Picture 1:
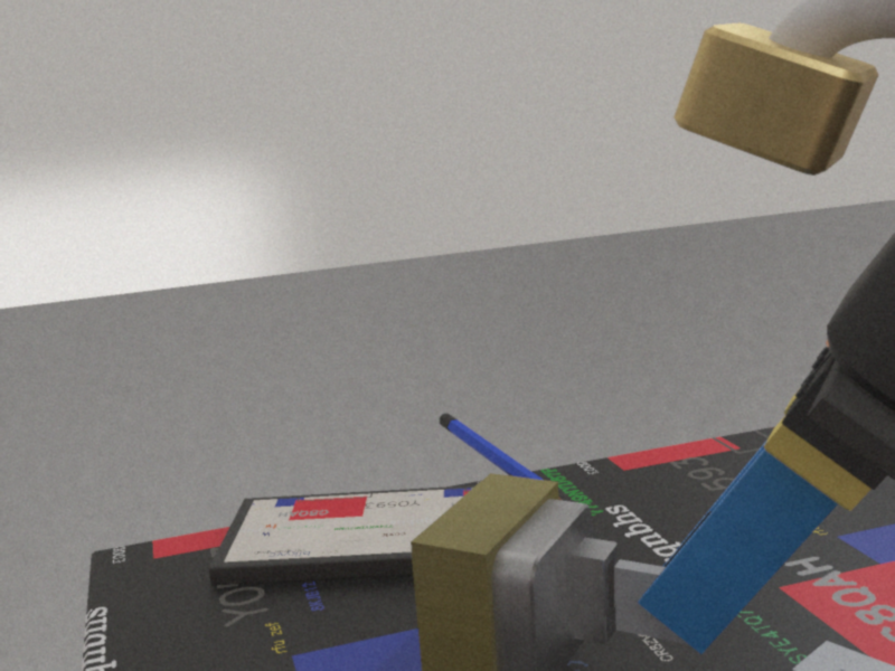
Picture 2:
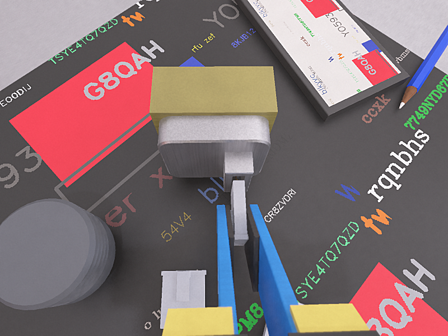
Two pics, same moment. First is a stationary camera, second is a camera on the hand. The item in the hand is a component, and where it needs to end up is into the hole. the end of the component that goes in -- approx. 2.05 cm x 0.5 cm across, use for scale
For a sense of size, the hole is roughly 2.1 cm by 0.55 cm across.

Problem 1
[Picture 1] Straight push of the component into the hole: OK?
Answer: Yes. It's lined up and straight, so push it straight in.
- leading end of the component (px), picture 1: [617, 594]
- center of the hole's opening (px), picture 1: [611, 593]
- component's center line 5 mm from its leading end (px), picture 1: [633, 597]
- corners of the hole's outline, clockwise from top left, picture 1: [613, 557], [615, 620], [609, 629], [607, 565]
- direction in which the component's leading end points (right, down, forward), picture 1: [-0.88, -0.06, 0.47]
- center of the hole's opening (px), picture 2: [237, 183]
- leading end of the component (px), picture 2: [237, 187]
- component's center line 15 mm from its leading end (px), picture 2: [238, 219]
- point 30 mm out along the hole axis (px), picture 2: [240, 250]
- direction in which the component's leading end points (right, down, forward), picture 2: [-0.02, -0.93, 0.37]
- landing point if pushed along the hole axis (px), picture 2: [237, 183]
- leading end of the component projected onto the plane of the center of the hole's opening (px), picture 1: [611, 593]
